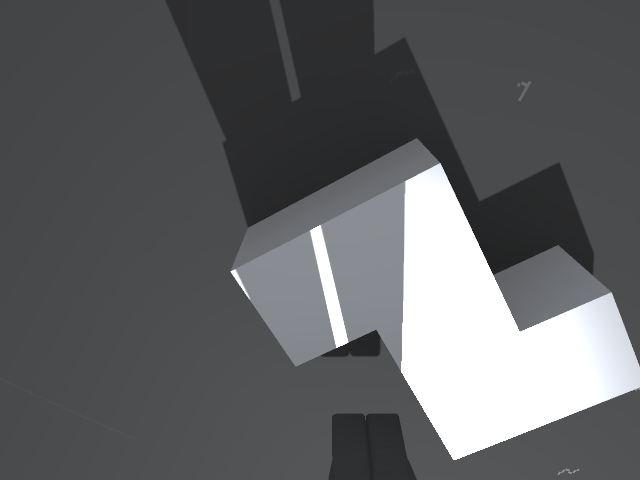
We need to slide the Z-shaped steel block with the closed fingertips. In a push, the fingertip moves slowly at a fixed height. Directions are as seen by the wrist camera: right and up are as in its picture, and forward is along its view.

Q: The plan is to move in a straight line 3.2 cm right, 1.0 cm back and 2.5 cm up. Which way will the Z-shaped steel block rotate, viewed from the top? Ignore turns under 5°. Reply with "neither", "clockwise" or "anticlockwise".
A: anticlockwise
